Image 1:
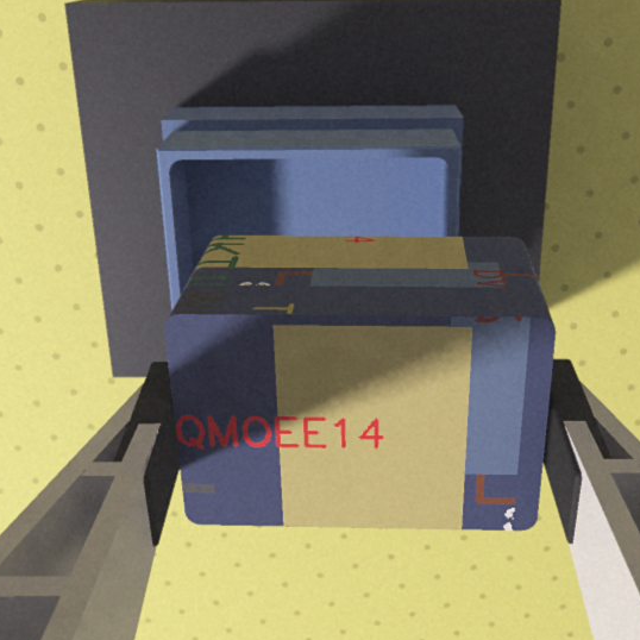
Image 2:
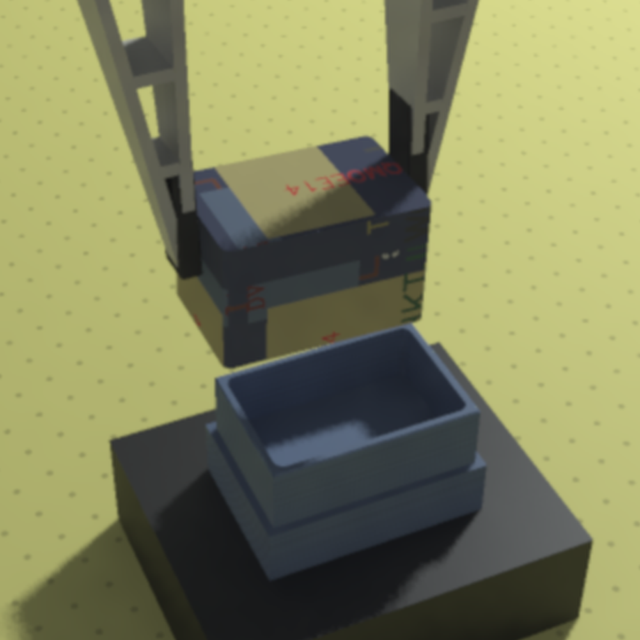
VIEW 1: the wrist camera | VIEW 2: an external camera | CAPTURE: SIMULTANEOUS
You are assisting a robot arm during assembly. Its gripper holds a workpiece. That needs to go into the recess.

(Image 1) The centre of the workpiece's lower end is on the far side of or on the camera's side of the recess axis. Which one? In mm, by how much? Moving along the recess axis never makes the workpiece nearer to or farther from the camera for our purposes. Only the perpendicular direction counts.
5 mm to the far side
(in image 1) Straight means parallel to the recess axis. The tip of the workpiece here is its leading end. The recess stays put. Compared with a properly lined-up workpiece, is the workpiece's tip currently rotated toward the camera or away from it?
The tip is rotated 2° toward the camera.
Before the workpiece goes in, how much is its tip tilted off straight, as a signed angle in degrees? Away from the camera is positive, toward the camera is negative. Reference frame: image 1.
-2°
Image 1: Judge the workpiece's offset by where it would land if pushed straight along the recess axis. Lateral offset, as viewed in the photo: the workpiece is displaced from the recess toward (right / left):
Right
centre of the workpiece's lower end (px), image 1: [366, 332]
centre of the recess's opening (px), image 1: [311, 248]
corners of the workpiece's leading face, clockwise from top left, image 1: [207, 235], [527, 237], [512, 421], [222, 417]
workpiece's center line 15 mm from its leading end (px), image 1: [363, 375]
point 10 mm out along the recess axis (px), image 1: [308, 266]
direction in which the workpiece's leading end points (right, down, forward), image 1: [0.04, -0.46, 0.89]
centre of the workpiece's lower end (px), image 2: [298, 304]
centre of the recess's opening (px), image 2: [345, 393]
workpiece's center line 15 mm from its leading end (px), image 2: [299, 248]
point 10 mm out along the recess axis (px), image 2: [346, 361]
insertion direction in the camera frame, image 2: [0.00, 0.76, 0.64]
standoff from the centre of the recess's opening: 25 mm
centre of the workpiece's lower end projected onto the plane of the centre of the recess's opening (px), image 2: [298, 389]
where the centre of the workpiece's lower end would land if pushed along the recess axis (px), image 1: [364, 279]
